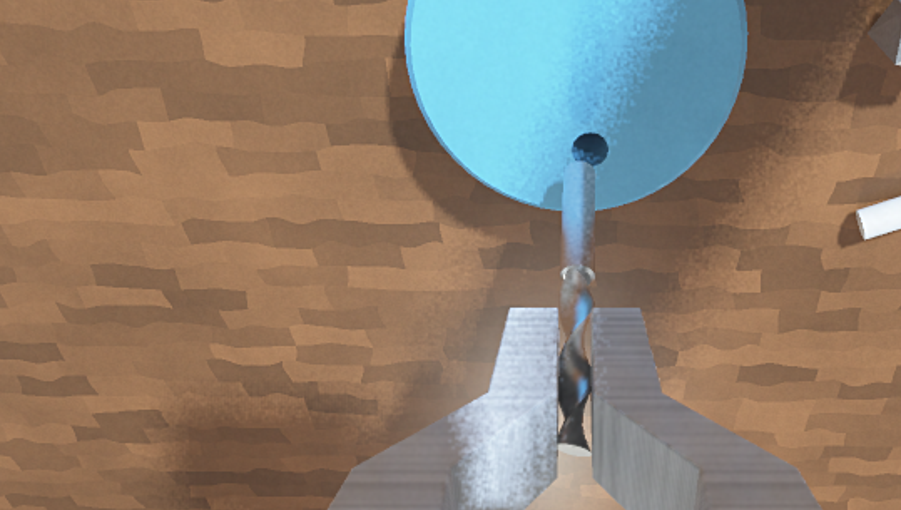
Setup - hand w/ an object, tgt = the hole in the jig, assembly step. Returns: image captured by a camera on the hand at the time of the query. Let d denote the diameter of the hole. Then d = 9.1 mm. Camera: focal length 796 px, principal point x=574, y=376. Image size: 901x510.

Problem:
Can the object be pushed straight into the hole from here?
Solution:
Not yet. Swing the object's rear end 14° closer to the camera, pivoting on its leading end. Shift the object 3 mm right and 1 mm closer to the camera. Then guide it straight in.
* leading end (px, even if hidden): x=579, y=171
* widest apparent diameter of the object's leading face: 25 px
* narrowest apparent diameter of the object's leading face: 20 px
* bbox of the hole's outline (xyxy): [571, 132, 608, 166]
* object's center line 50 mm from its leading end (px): x=575, y=337
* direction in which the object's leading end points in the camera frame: [0.02, -0.82, 0.57]
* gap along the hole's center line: 10 mm
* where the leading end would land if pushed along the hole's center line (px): x=579, y=153
